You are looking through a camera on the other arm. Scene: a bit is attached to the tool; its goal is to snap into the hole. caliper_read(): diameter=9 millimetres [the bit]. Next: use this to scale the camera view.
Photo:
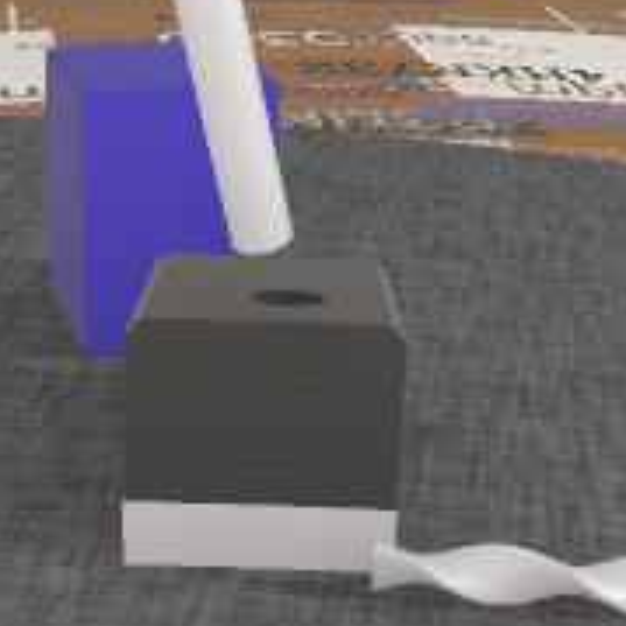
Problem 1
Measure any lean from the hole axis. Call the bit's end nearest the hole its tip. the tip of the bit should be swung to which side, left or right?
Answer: left

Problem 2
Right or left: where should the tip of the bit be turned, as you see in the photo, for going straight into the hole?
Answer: left

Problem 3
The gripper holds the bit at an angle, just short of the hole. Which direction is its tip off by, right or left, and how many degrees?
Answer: Right, 13.2 degrees

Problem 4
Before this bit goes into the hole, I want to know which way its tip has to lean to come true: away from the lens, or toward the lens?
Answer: Toward the lens

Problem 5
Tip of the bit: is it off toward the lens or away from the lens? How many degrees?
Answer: Away from the lens, 14.2°

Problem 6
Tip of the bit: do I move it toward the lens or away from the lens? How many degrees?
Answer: Toward the lens, 14.2°

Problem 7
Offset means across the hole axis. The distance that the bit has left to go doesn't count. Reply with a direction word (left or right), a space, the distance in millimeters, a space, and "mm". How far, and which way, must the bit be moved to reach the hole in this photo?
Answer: right 4 mm

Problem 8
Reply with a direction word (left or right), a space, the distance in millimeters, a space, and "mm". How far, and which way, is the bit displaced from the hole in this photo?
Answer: left 4 mm

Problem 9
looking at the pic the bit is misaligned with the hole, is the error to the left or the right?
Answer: to the left
